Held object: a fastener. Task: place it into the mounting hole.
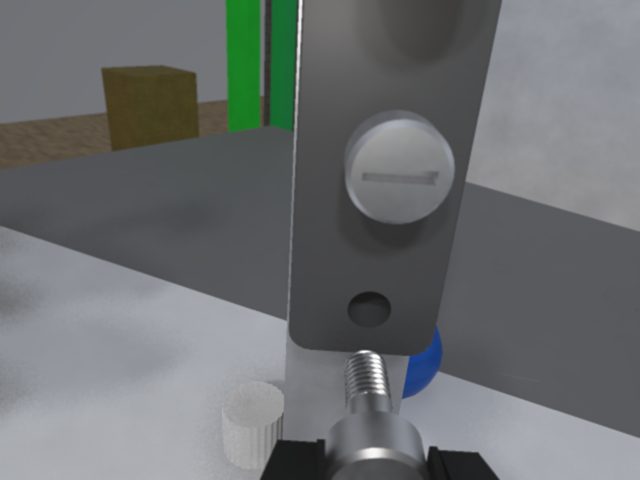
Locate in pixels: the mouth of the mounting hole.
(369, 309)
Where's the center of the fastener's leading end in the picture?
(365, 365)
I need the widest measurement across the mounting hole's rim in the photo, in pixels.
44
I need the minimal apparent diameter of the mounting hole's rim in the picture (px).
36
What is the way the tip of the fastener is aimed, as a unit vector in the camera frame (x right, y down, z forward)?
[0.03, -0.43, 0.90]
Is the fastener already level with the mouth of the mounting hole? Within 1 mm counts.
no
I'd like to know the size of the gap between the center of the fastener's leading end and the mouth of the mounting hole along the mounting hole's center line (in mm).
7
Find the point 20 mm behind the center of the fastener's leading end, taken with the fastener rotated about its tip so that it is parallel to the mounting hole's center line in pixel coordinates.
(371, 432)
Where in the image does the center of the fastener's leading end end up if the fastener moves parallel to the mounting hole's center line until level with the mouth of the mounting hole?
(363, 347)
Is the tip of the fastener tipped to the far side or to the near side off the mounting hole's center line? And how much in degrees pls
0°
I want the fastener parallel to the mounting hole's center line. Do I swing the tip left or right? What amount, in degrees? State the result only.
0°
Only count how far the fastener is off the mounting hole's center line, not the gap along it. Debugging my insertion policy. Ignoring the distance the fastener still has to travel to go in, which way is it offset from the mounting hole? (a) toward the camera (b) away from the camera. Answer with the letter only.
b
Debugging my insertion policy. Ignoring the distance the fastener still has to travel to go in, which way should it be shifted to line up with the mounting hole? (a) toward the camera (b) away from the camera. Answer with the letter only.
a
